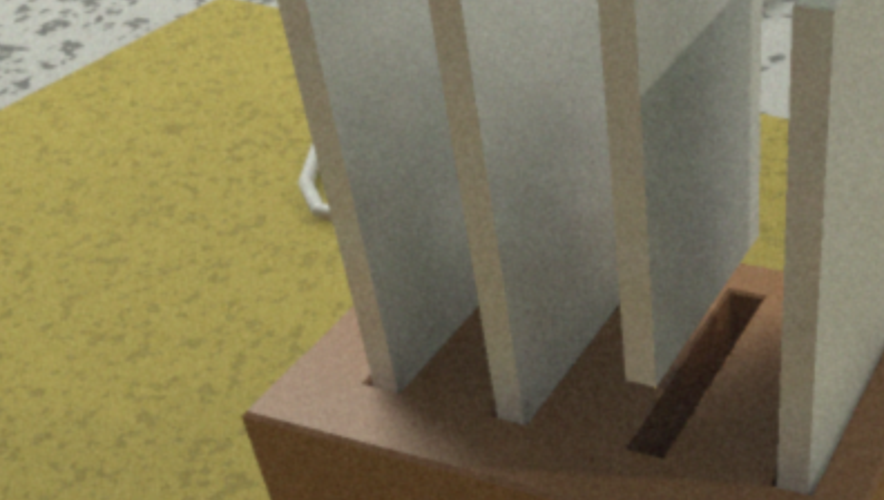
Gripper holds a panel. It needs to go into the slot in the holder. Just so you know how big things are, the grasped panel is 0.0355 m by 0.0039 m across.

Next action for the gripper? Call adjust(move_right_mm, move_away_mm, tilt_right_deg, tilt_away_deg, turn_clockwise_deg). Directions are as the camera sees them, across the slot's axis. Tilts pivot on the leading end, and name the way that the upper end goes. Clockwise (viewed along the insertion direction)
adjust(0.1, 0.1, 0, 0, 0)
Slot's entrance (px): (699, 366)
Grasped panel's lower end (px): (696, 304)
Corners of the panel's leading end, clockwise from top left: (731, 232), (758, 237), (656, 388), (626, 381)
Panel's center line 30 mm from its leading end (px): (691, 78)
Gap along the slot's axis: 10.0 mm
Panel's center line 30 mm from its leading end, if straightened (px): (691, 78)
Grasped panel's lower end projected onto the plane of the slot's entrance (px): (698, 367)
